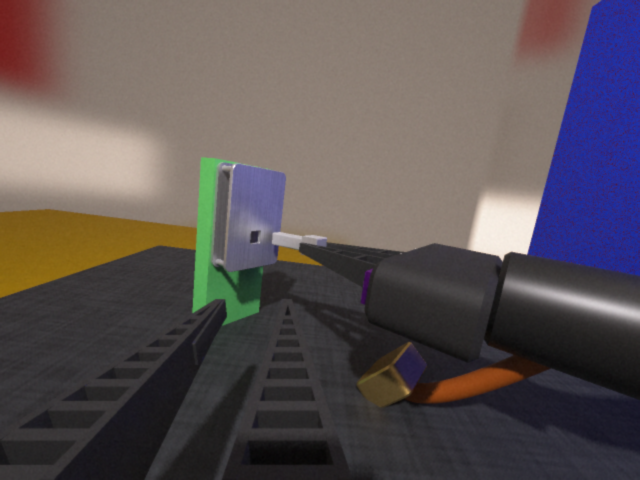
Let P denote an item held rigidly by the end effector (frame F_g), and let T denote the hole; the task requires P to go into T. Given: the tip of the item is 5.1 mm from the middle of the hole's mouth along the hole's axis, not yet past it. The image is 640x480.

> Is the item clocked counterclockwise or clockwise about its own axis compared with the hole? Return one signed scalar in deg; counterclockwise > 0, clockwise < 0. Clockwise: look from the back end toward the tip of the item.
0
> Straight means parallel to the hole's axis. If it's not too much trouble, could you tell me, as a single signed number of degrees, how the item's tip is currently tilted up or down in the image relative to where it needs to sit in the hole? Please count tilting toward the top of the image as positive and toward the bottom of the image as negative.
-3°
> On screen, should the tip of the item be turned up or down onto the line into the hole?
up
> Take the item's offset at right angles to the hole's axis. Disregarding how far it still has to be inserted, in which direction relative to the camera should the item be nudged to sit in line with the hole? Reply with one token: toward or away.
toward
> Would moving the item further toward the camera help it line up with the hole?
Yes
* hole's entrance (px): (255, 237)
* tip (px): (276, 238)
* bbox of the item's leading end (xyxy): [271, 232, 281, 244]
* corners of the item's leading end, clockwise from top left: (272, 232), (281, 232), (280, 243), (271, 244)
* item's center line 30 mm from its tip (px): (298, 242)
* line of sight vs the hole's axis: 44°
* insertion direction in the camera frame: [-0.81, -0.20, 0.55]
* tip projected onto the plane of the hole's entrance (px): (272, 237)
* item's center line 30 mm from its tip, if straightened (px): (298, 244)
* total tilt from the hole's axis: 3°
